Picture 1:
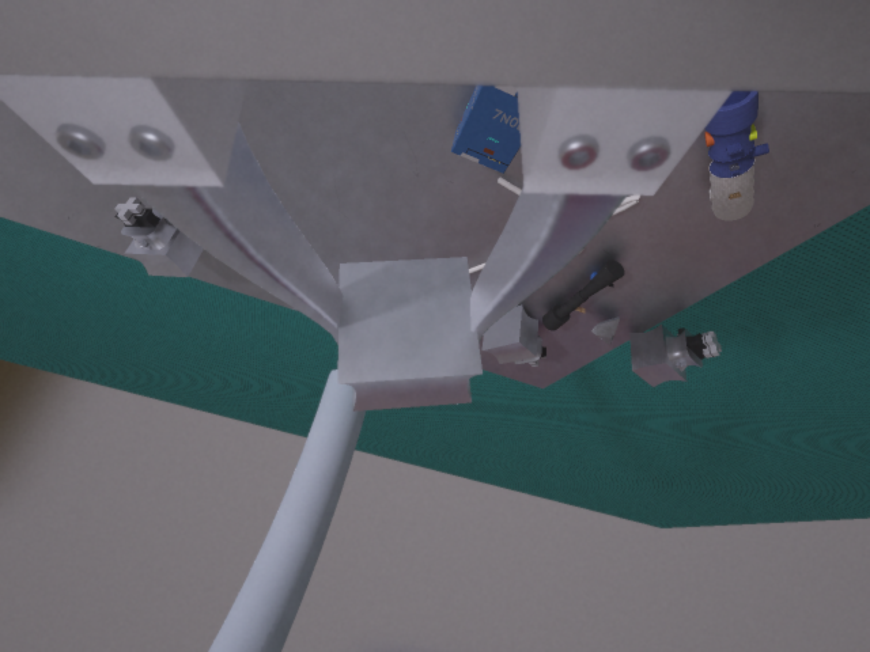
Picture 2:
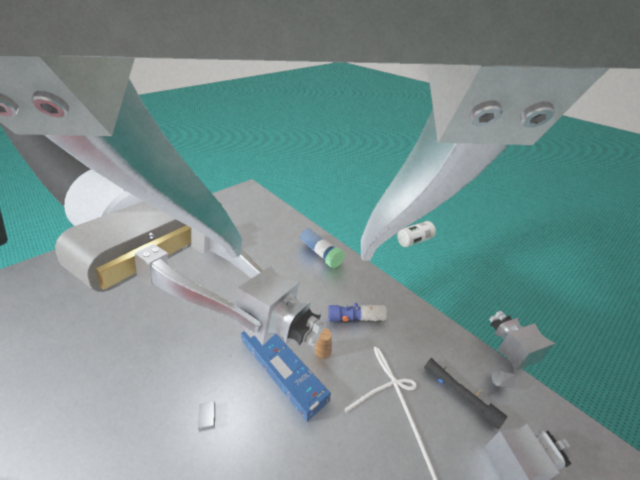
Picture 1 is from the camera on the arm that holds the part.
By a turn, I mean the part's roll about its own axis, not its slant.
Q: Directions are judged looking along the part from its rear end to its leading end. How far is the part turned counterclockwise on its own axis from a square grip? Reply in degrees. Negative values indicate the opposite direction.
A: +6

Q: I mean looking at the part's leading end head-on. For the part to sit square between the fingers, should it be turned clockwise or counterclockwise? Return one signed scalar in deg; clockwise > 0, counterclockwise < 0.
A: -6

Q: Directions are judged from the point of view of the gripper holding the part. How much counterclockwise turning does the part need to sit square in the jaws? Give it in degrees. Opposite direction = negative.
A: -6
